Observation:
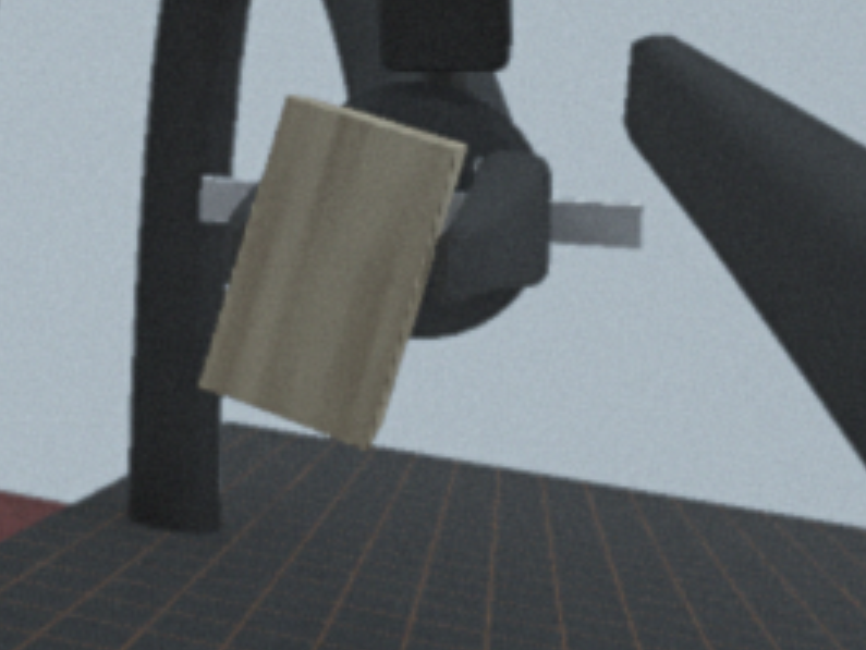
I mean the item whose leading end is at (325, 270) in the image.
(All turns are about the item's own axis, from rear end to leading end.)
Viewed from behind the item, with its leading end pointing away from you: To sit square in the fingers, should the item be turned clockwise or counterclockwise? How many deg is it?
15° clockwise
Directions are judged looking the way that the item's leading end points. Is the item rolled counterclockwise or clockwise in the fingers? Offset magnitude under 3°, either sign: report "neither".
counterclockwise
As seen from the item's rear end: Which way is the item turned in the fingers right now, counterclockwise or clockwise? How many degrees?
15° counterclockwise
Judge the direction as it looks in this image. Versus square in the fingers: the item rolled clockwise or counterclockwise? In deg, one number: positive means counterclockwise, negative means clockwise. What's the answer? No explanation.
-15
